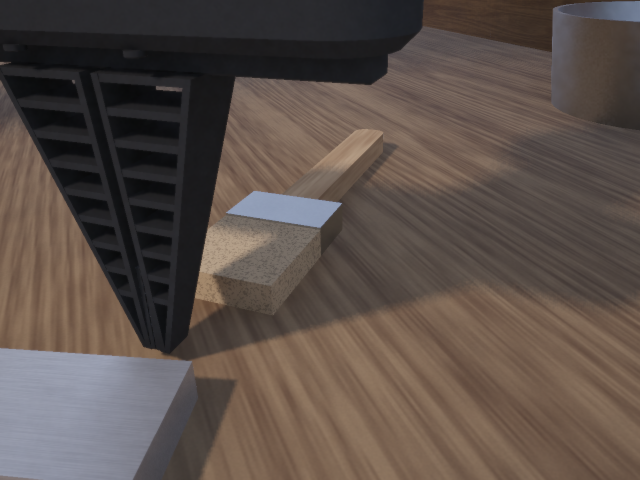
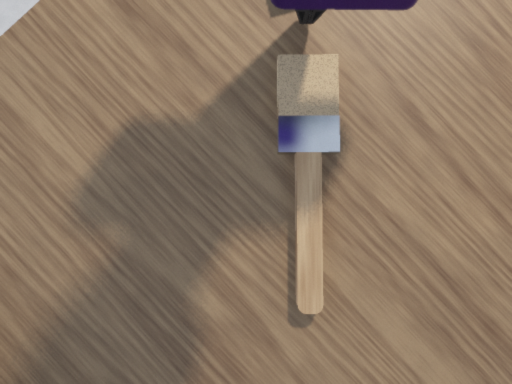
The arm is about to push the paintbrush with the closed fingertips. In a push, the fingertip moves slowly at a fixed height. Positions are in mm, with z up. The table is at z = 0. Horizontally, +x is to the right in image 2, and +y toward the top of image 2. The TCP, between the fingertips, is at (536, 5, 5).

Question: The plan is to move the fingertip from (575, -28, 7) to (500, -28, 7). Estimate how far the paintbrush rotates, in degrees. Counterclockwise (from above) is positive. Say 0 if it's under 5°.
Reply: 31
